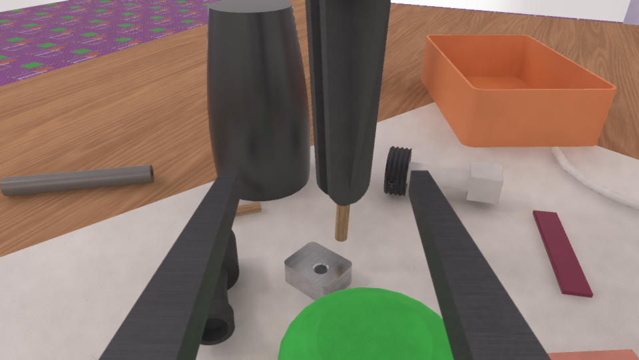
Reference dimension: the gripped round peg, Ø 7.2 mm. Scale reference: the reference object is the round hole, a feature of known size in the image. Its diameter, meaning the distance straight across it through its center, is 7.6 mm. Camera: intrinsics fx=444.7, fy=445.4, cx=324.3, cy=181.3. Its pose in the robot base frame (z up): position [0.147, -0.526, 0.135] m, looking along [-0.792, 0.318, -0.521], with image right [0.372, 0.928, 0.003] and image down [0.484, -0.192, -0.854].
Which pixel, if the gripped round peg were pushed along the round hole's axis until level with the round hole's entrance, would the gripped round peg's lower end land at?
[340, 252]
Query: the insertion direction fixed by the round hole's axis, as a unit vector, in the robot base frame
[0.00, 0.00, -1.00]
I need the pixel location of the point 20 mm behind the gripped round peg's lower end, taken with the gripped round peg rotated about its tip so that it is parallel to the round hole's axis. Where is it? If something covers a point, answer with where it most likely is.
[341, 208]
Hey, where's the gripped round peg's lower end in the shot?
[340, 237]
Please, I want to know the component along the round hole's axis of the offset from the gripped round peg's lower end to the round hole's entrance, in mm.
11.5 mm
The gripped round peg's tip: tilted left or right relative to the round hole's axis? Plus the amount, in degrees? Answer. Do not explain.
Left, 2 degrees
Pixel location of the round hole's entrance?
[320, 268]
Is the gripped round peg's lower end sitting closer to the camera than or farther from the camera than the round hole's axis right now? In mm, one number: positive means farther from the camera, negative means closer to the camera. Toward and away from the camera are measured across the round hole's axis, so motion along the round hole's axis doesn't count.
13.5
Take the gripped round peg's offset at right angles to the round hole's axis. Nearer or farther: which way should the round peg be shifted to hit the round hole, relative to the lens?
Nearer
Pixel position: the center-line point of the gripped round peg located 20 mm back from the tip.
[343, 210]
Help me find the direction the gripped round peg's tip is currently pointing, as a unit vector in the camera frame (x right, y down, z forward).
[-0.04, 0.81, 0.59]
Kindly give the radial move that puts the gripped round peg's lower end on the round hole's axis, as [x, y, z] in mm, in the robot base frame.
[8.1, -15.5, 0.0]
